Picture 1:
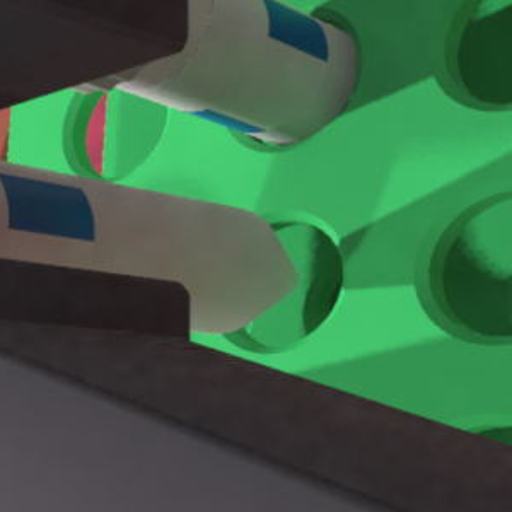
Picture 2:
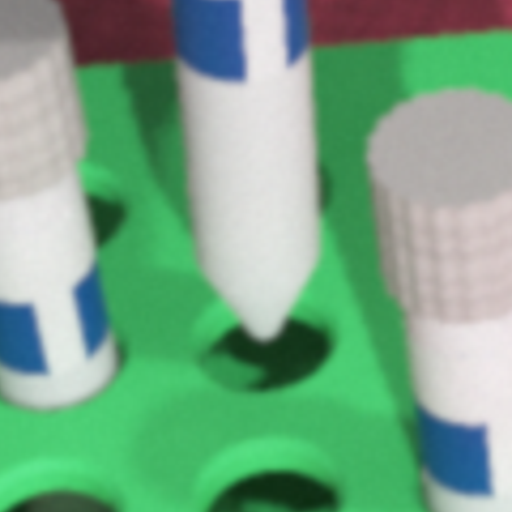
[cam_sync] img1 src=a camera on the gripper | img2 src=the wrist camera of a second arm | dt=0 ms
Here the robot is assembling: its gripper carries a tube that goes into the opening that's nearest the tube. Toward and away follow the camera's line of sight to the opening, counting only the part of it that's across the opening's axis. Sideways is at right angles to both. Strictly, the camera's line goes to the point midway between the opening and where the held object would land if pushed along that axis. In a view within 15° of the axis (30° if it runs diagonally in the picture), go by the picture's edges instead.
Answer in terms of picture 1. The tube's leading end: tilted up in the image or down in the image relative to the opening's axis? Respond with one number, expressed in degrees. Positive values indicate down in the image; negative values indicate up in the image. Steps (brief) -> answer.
Leading end at x=284, y=280
30 mm back along its center line: x=94, y=252
If it were straight, that would be at x=95, y=232
The difference has a component of 19.6 px down in the image
At about 11.68 px/mm, that's 19.6 / 11.68 = 1.7 mm
Its tail end leans asin(1.7 / 30) = 3° that way, so its leading end points up in the image
Answer: -3
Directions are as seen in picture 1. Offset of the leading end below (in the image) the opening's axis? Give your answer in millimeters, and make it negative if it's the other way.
-0.4
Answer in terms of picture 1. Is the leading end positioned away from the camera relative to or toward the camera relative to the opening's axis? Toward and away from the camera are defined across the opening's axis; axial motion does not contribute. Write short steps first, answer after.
Picture 1: leading end at x=284, y=280, opening at x=273, y=282
Picture 2: leading end at x=263, y=327, opening at x=264, y=337
Let g be the gap along the axis, d the offset away from picture 1's camera, and s the offset downward in picture 1
s ≈ -0.4 mm
In picture 1 it looks -0.8 mm out along the axis: 0.53 g + 0.85 d = -0.8
In picture 2 it looks 1.1 mm out along the axis: 0.7 g - 0.65 d - 0.29 s = 1.1
Solving: g = 0.3 mm, d = -1.2 mm
Answer: toward
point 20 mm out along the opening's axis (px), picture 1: x=154, y=252
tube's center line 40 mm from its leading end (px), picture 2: x=240, y=21
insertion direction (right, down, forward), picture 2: [0.02, 0.71, 0.71]
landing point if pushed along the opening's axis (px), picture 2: x=263, y=329
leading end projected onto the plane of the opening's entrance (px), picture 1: x=285, y=280
